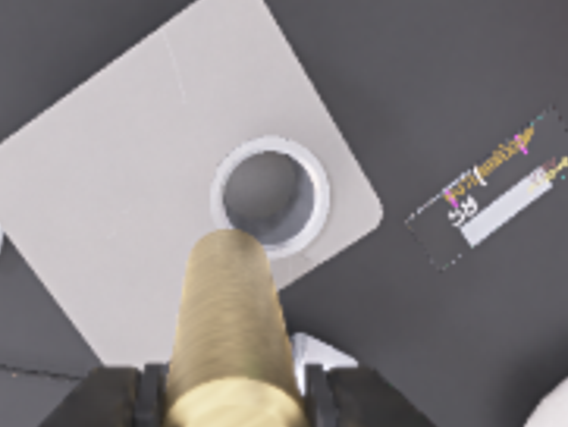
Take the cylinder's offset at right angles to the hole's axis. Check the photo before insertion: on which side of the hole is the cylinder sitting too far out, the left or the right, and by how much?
The left, 9.3 mm
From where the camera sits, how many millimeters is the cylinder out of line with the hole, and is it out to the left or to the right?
9.3 mm, to the left
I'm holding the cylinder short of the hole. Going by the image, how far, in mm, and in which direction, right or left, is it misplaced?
9.3 mm, left
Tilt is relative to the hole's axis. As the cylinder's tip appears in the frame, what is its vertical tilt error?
Tip tilted up
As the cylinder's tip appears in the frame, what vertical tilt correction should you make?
Tip tilted down
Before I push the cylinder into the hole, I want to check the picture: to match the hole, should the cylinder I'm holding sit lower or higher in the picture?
higher
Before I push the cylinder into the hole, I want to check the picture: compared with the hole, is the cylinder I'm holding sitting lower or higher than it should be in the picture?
lower
